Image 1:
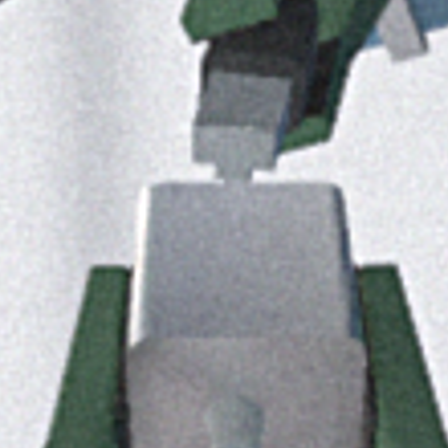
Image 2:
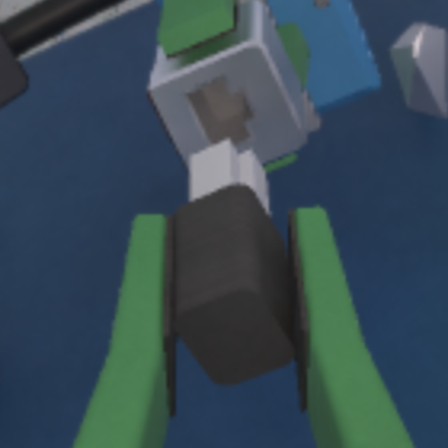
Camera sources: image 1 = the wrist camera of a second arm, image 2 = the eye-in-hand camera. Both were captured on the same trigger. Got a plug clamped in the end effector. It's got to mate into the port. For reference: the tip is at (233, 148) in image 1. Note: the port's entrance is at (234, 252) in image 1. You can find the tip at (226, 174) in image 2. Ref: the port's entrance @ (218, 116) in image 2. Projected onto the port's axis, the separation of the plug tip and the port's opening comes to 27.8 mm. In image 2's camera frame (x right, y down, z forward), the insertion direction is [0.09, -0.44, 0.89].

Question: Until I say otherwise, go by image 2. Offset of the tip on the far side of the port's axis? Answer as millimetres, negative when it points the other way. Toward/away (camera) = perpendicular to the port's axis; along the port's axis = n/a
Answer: -1.1

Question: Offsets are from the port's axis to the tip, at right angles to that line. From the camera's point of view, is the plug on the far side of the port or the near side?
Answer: The near side

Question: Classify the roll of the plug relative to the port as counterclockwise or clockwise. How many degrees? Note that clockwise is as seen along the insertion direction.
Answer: counterclockwise, 3°

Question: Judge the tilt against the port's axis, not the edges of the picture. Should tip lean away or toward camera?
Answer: away

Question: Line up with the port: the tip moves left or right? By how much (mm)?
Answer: left, 2.1 mm

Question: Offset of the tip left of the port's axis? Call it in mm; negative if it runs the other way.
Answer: -2.1

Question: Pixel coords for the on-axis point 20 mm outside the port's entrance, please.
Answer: (215, 159)

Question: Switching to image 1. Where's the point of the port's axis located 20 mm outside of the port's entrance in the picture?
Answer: (233, 163)

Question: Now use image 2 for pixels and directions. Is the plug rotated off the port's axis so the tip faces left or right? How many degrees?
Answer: left, 4°

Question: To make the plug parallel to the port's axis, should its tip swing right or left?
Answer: right

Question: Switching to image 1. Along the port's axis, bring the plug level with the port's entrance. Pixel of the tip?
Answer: (234, 269)

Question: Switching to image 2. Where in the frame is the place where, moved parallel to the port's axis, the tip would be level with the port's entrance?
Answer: (230, 111)

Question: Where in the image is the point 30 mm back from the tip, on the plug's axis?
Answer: (233, 298)
